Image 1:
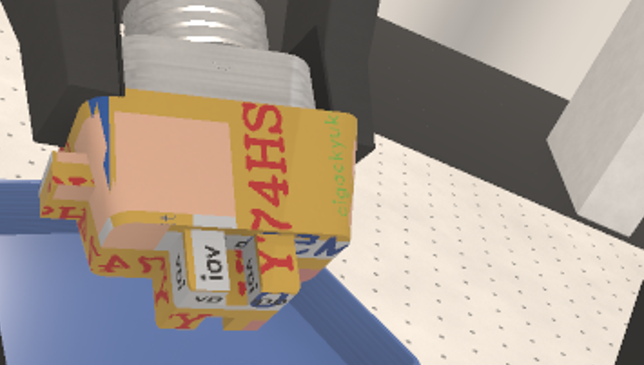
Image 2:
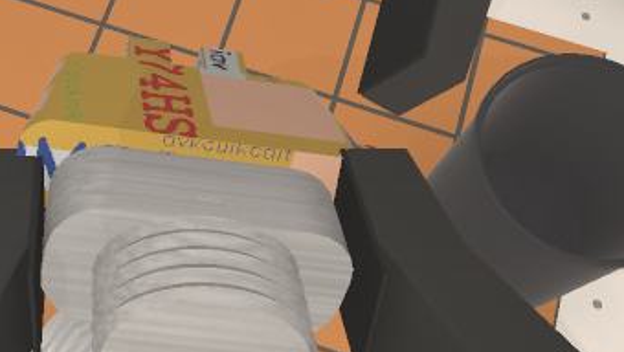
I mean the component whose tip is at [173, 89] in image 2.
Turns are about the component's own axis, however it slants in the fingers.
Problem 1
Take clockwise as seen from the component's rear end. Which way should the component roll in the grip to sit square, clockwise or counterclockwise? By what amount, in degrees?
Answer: Counterclockwise, 9°
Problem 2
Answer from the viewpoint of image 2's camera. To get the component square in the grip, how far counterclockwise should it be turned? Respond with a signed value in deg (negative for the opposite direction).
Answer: 9
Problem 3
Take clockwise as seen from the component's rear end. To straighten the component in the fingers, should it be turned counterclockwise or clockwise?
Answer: Counterclockwise
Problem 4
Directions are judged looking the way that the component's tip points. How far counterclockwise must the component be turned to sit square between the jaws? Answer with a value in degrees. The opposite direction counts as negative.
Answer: 9
